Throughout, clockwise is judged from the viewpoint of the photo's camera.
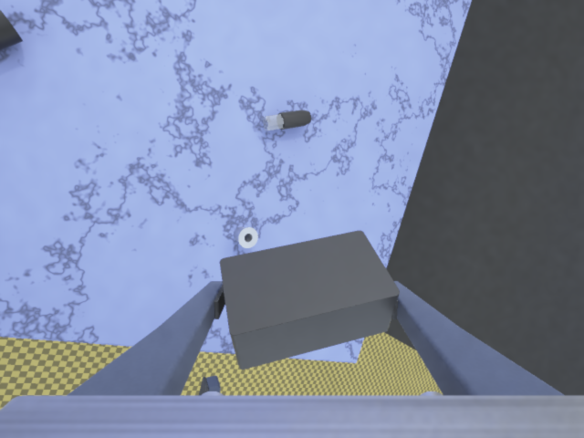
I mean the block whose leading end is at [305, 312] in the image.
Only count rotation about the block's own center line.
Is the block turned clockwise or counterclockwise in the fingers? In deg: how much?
15 degrees counterclockwise
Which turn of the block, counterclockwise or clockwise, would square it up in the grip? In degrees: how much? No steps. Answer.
15 degrees clockwise
